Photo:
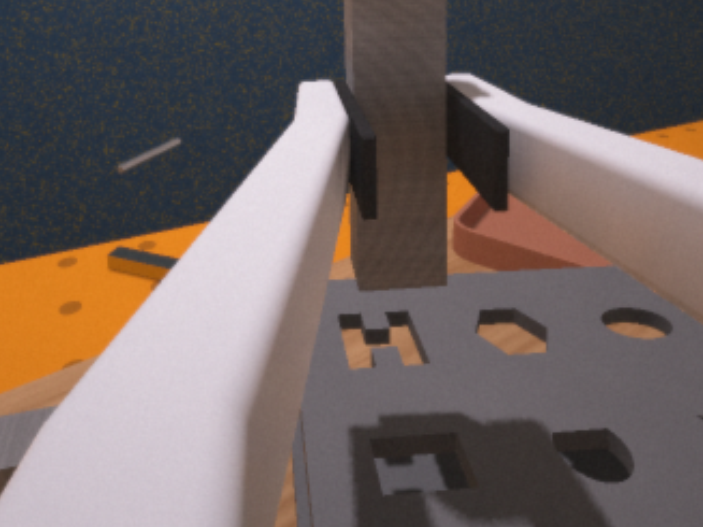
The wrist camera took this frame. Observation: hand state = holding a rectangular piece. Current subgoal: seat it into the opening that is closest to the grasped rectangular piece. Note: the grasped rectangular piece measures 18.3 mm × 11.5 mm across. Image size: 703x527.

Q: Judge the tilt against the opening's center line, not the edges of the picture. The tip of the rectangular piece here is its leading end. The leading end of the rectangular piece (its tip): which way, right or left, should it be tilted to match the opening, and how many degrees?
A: Left, 2°

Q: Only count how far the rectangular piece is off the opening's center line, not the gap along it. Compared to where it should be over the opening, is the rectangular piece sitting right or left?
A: left

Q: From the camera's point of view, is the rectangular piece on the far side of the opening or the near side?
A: The far side

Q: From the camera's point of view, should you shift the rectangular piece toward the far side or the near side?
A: The near side

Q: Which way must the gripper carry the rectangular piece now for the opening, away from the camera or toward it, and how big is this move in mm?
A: Toward the camera, 9 mm.
